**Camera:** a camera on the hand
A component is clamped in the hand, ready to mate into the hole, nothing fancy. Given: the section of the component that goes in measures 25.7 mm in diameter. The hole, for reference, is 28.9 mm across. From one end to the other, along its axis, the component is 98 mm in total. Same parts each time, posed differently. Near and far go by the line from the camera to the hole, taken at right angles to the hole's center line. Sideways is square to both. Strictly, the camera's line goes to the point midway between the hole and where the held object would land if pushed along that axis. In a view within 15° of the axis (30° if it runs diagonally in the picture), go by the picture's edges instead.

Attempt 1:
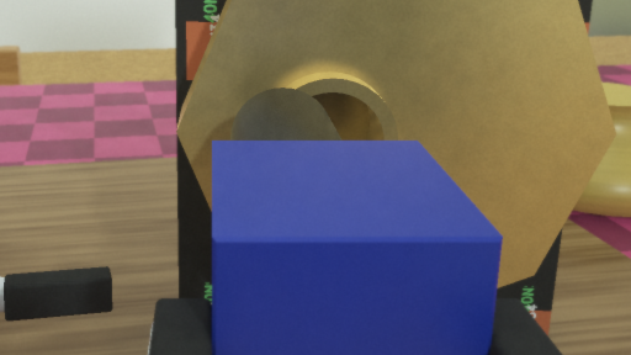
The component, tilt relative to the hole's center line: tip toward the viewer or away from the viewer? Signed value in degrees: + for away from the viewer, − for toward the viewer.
0
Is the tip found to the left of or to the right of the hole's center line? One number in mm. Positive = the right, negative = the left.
-11.5
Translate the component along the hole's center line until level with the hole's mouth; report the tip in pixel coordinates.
[277, 122]
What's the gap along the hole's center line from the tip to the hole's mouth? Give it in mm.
13.7 mm

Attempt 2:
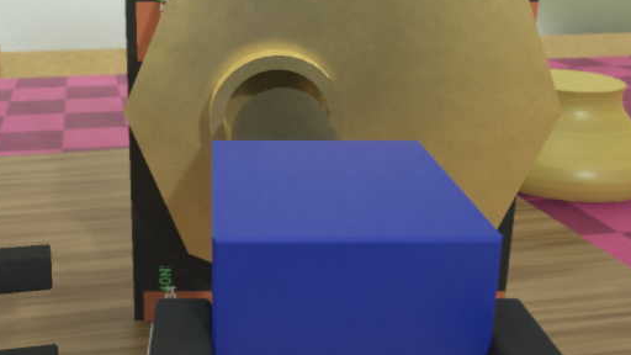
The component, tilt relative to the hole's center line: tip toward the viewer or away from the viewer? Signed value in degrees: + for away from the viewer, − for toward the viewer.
0
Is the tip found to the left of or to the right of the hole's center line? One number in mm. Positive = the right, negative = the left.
0.0
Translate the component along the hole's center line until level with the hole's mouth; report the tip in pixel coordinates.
[276, 121]
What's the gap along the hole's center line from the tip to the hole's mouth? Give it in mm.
14.3 mm

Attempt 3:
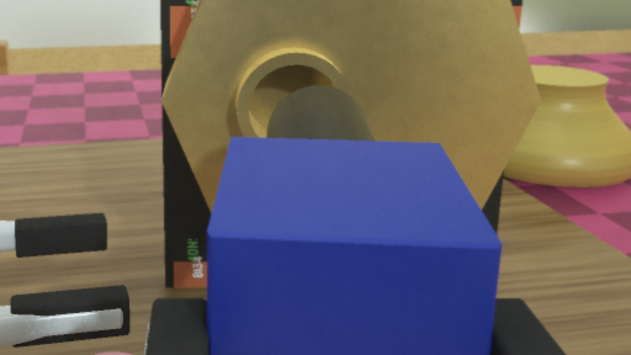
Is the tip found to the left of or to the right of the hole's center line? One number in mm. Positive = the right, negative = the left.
3.1
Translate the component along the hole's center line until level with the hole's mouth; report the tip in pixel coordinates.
[297, 90]
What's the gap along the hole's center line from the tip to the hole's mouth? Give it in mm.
47.3 mm

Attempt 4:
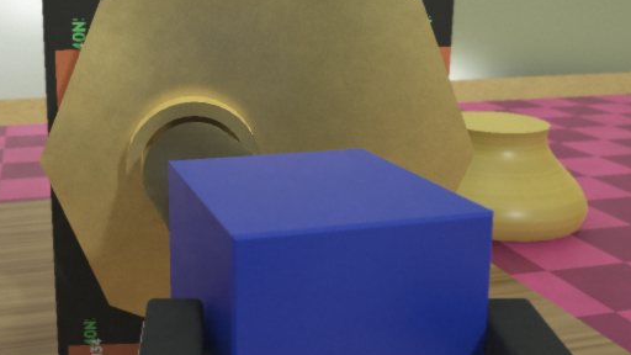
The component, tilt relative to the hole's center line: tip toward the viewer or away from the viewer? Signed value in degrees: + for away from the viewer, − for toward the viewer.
1
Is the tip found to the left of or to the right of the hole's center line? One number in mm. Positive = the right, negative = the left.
-0.3
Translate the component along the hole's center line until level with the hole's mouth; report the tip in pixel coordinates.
[191, 158]
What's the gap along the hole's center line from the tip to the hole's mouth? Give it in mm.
13.3 mm

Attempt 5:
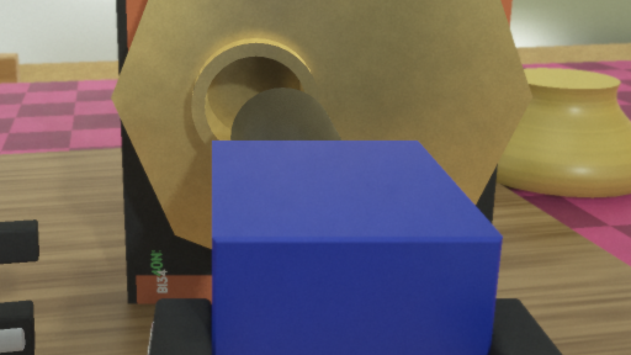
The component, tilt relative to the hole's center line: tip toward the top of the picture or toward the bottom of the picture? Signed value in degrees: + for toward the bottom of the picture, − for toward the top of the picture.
-1
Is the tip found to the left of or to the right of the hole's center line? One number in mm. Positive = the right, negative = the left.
5.8
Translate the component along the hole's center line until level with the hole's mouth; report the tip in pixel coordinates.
[276, 112]
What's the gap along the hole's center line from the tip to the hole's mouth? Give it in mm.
Can't tell exactly when looking along the axis: roughly 6 to 29 mm. A look from the side would help.

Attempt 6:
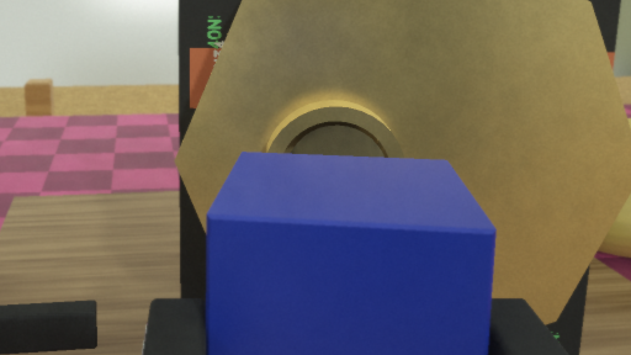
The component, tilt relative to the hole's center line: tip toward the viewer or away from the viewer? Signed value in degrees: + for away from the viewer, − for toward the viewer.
5
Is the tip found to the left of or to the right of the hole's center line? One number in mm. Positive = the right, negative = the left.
0.5
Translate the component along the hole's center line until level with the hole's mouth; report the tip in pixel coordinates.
[335, 171]
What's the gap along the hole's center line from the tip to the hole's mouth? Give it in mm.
3.1 mm

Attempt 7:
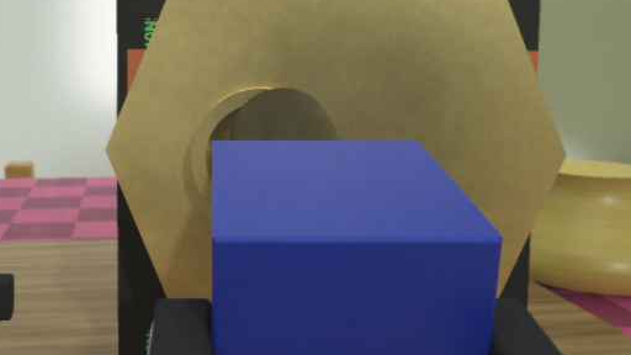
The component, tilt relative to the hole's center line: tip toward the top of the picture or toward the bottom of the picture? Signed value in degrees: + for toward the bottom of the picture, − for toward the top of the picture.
-10
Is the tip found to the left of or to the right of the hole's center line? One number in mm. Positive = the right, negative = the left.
5.1
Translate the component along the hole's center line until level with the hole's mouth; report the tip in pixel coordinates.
[280, 134]
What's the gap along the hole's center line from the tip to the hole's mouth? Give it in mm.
Can't tell exactly when looking along the axis: roughly 0 to 9 mm. A look from the side would help.
